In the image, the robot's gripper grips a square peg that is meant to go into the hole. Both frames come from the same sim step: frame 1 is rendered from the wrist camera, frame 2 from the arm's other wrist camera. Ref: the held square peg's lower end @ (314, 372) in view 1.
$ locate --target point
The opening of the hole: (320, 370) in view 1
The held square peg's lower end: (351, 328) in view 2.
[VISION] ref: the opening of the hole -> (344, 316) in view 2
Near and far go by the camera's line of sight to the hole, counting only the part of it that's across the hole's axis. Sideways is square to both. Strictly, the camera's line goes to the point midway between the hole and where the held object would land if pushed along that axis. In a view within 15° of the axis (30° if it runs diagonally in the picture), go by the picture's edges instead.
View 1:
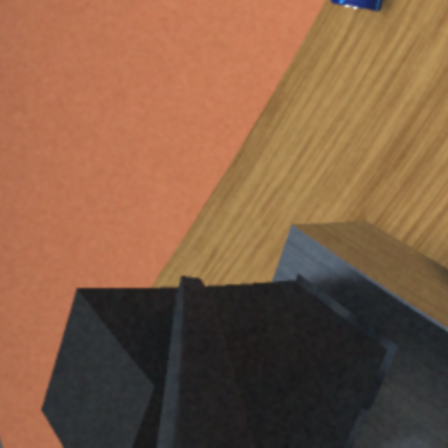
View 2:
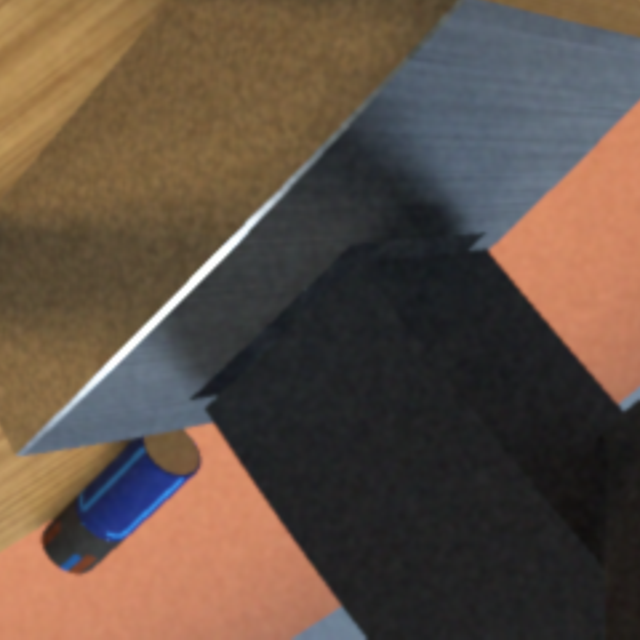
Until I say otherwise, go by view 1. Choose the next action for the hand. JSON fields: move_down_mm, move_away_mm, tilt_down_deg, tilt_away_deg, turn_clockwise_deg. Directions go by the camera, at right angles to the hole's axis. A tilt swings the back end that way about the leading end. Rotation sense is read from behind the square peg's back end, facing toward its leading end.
{"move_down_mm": -0.2, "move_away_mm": 0.3, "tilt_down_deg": 0, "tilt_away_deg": 0, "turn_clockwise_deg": 0}
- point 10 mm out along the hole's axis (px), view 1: (287, 376)
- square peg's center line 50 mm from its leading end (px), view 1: (124, 398)
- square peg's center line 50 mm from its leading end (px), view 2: (572, 607)
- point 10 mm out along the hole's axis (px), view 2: (384, 370)
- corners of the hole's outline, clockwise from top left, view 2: (187, 400), (351, 243), (487, 232), (338, 371)
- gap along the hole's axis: 2.1 mm
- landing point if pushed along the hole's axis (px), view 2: (342, 316)
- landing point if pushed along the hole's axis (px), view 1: (321, 371)
